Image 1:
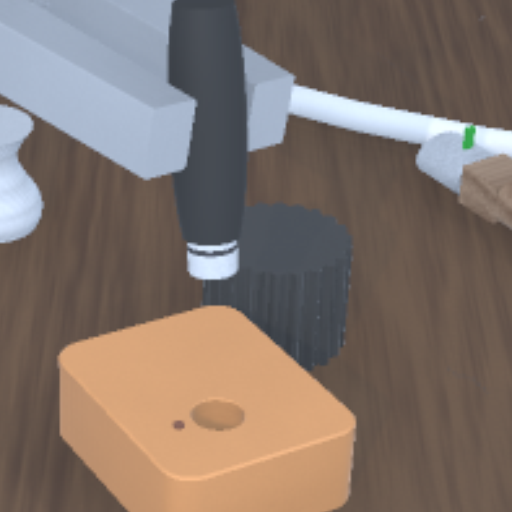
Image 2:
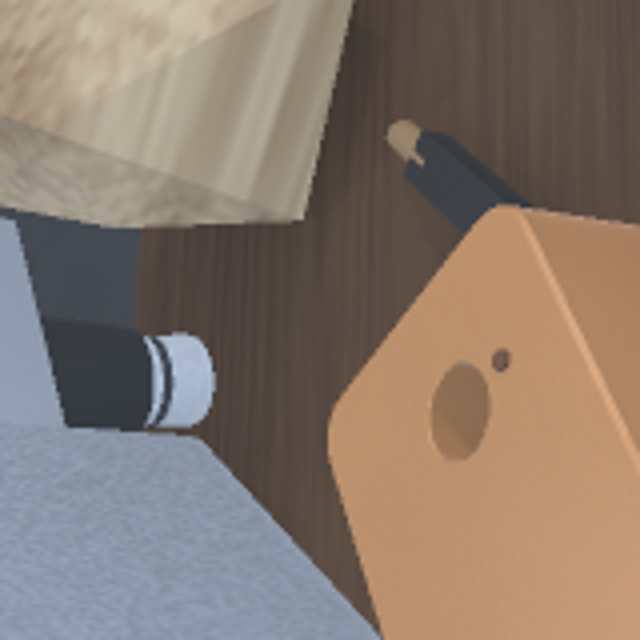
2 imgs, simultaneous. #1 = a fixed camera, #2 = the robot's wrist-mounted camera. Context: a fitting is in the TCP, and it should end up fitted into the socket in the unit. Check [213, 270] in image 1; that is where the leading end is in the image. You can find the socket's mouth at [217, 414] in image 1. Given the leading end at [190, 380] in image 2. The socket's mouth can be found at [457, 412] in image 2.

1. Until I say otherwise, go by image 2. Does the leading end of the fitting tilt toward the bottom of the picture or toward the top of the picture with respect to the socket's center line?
Up
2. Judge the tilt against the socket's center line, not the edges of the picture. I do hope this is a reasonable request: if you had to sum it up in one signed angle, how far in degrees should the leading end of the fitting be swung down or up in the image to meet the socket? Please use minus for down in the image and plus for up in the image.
-7°
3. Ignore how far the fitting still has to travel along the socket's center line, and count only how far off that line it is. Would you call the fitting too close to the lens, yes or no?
Yes
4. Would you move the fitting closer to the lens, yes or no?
No
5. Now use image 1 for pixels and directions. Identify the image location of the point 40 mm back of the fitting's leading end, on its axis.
[204, 23]
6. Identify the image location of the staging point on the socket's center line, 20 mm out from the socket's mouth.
[223, 311]
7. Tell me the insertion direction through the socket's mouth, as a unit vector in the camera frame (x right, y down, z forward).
[-0.03, 0.82, 0.57]
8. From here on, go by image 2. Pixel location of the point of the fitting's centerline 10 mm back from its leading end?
[86, 382]
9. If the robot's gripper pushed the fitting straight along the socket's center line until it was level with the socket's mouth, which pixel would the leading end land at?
[470, 415]
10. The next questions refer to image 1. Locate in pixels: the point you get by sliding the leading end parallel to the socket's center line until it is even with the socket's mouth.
[206, 412]
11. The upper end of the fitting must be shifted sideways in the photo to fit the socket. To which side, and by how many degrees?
Right, 4°
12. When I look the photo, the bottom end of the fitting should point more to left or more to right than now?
left
